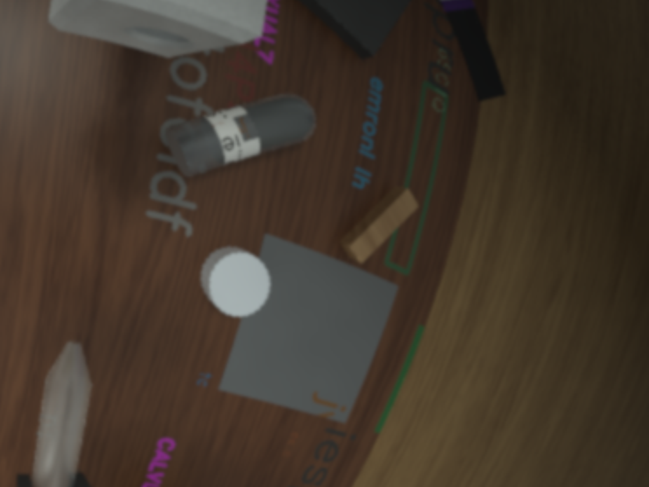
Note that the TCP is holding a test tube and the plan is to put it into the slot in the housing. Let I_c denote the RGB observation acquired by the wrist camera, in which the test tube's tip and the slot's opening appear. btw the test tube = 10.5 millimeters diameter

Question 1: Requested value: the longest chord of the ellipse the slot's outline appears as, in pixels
61 px

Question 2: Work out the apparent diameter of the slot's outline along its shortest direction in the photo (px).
12 px

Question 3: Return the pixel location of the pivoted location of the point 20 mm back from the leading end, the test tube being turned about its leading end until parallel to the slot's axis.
(56, 417)

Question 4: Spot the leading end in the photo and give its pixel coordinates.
(74, 341)

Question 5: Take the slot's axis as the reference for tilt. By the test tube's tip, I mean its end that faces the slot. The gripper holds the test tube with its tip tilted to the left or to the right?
The tip is tilted to the left.

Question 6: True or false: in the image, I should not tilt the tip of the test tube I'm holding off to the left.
True

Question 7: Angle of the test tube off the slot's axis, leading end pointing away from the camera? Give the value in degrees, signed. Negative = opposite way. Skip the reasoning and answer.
7

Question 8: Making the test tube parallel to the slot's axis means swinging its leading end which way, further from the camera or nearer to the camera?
nearer

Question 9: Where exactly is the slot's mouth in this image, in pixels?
(159, 38)

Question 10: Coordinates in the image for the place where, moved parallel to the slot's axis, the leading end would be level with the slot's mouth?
(134, 34)

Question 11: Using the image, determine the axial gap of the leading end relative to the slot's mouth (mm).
67.7 mm
